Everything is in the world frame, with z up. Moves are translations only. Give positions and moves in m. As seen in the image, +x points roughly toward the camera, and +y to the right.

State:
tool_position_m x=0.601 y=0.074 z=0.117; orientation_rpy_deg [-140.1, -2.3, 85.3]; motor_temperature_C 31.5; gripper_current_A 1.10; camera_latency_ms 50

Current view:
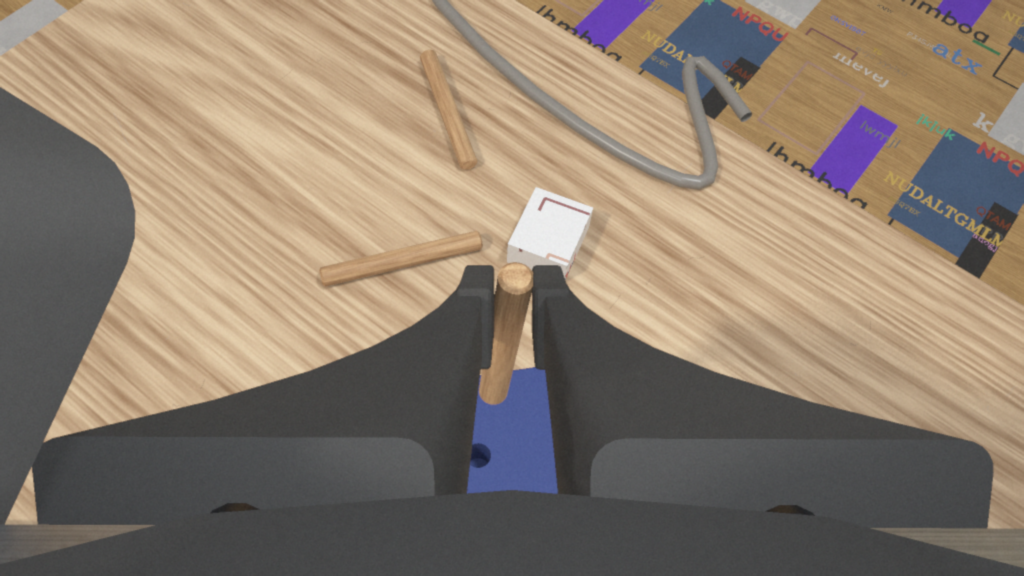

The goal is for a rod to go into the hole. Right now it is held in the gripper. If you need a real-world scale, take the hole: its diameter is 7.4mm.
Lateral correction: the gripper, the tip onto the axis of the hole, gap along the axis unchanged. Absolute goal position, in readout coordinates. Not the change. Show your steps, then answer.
Now at x=0.601 y=0.074 z=0.117
Move by x=-0.001 y=-0.003 z=0.000
x: 0.601 - 0.001 = 0.600
y: 0.074 - 0.003 = 0.071
z: 0.117 + 0.000 = 0.117
So: x=0.600 y=0.071 z=0.117

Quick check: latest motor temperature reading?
31.5 C
